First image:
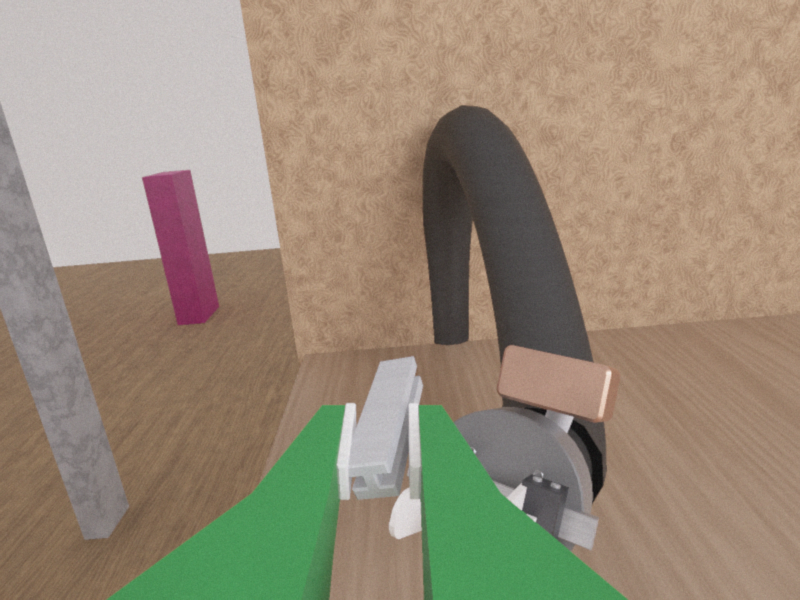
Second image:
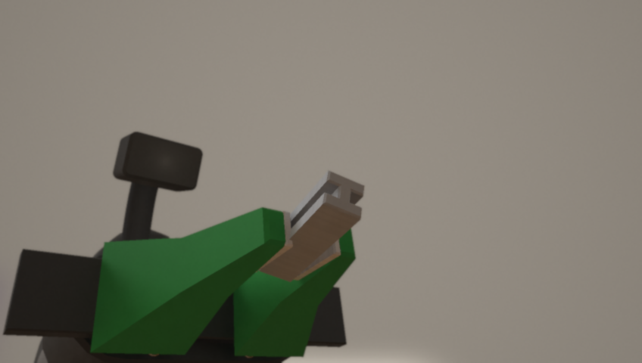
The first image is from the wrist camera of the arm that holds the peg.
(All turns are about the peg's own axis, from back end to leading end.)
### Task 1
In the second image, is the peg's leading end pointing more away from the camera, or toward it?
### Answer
toward

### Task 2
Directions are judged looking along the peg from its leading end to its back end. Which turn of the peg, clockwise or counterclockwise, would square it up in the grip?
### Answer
counterclockwise

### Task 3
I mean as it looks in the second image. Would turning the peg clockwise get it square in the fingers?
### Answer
no
